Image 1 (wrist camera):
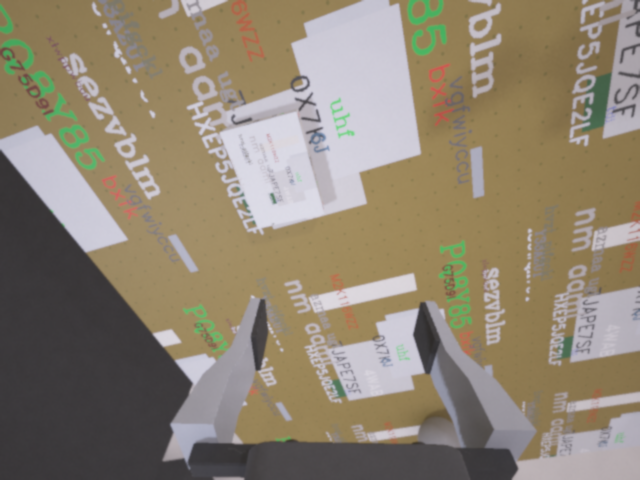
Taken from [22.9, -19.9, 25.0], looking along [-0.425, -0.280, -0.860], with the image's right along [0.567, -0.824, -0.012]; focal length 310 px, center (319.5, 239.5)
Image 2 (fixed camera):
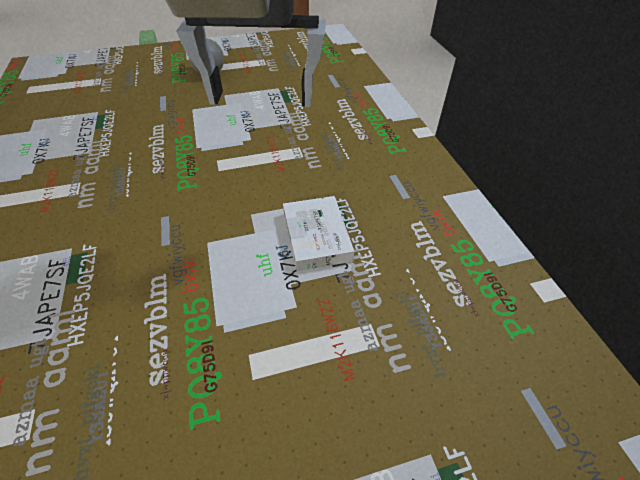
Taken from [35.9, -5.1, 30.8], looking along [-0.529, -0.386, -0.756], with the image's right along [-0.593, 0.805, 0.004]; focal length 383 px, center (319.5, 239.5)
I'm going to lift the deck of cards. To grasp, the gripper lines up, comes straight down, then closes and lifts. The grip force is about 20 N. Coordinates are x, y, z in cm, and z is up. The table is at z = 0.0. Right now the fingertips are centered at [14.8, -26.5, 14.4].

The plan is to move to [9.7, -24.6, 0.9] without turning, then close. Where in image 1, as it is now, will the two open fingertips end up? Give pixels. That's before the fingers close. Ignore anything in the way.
[244, 232] and [321, 233]

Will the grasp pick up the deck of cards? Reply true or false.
false

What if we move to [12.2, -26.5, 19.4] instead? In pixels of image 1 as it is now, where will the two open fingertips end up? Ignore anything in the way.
[209, 457] and [400, 461]

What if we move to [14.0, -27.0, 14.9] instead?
[264, 337] and [412, 340]

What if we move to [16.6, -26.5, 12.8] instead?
[290, 270] and [433, 273]

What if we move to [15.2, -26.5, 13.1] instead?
[274, 292] and [414, 295]
